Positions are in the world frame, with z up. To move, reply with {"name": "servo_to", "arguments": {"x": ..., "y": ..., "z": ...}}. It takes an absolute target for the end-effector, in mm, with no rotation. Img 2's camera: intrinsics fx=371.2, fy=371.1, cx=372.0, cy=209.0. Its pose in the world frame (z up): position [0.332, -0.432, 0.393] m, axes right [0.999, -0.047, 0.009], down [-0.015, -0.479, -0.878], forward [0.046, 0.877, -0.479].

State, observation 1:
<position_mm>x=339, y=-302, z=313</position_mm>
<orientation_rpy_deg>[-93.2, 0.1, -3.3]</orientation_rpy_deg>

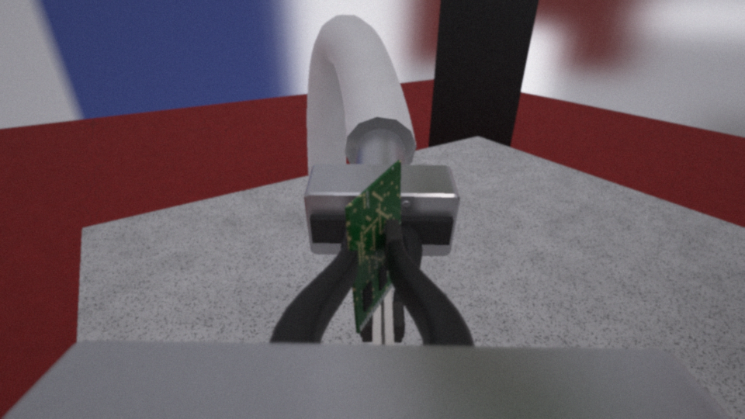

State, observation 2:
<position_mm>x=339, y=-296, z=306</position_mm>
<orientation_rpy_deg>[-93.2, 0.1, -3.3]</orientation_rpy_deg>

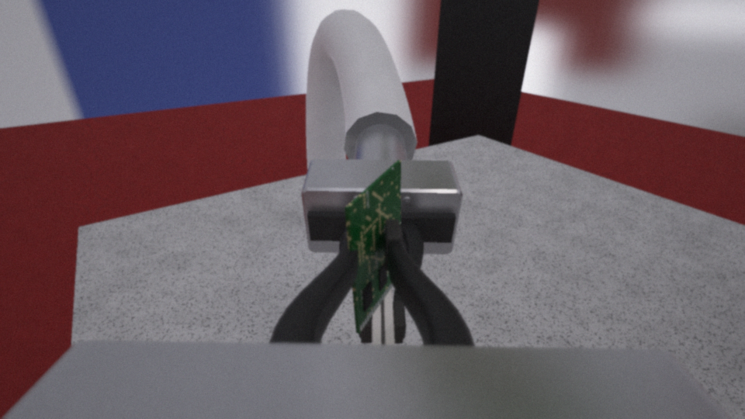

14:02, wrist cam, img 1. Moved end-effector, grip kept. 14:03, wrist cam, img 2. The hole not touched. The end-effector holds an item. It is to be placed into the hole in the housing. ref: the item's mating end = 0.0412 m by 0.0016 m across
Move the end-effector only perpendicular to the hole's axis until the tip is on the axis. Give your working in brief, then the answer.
Now at x=339, y=-296, z=306
Move by x=2, y=4, z=0
x: 339 + 2 = 341
y: -296 + 4 = -292
z: 306 + 0 = 306
So: {"name": "servo_to", "arguments": {"x": 341, "y": -292, "z": 306}}
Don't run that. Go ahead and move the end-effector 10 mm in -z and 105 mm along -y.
{"name": "servo_to", "arguments": {"x": 339, "y": -401, "z": 296}}
